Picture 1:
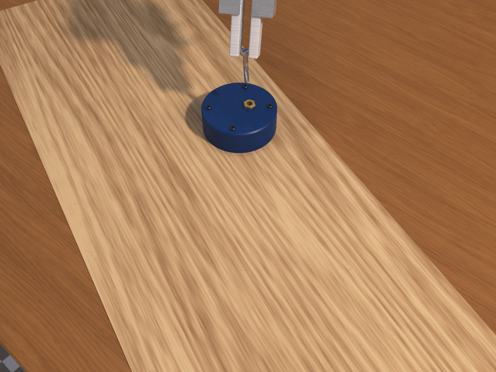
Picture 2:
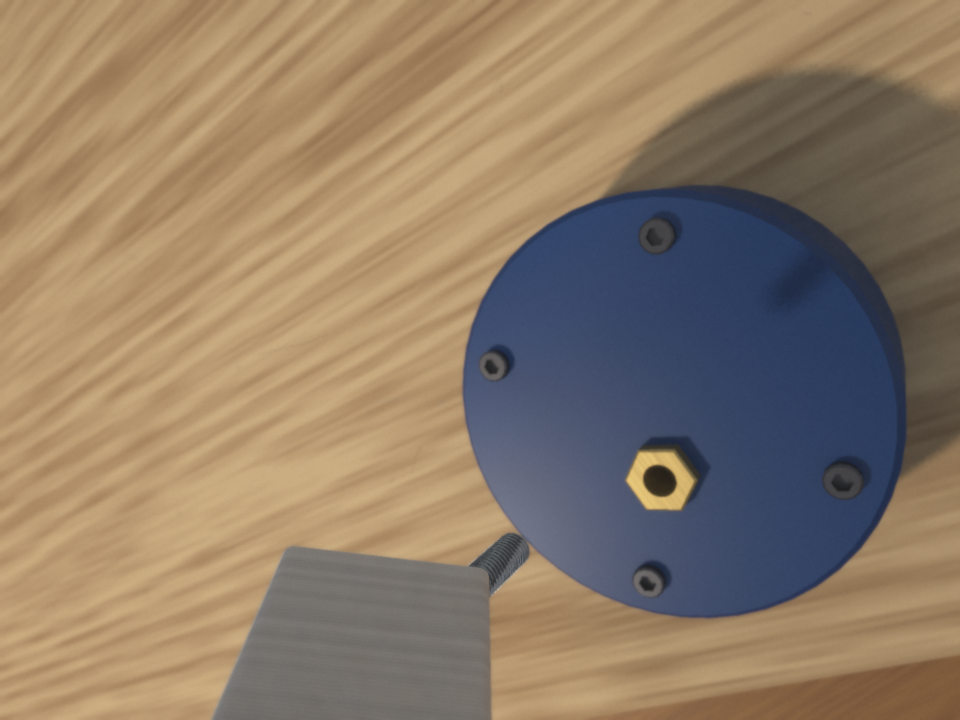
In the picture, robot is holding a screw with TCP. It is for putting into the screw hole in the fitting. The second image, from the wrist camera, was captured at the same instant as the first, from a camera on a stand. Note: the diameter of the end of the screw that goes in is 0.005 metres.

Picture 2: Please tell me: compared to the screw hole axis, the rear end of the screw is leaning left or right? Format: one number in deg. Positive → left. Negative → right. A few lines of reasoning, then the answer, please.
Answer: Tip at (514, 548)
10 mm back along its center line: (482, 577)
If it were straight, that would be at (482, 580)
The difference has a component of 0.3 px right
At about 7.04 px/mm, that's 0.3 / 7.04 = 0.0 mm
Its rear end leans asin(0.0 / 10) = 0° that way
Answer: 0

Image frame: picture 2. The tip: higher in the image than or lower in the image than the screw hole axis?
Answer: Higher

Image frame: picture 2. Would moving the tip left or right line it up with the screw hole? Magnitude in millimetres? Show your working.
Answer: Tip at (514, 548), screw hole at (659, 480)
Gap along the axis ≈ 38.7 mm
Pushed straight in, it lands at (603, 458)
Its miss has a component of 57.6 px left
Scale that way ≈ 5.45 px/mm
Offset = 57.6 / 5.45 = 10.6 mm
Answer: 10.6 mm right
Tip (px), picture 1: (246, 81)
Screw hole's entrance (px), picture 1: (249, 103)
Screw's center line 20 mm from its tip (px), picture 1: (245, 65)
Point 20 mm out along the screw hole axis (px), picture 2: (626, 525)
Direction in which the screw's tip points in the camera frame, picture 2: [0.46, -0.18, 0.87]
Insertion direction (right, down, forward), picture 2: [0.46, -0.22, 0.86]
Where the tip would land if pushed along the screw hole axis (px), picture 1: (247, 110)
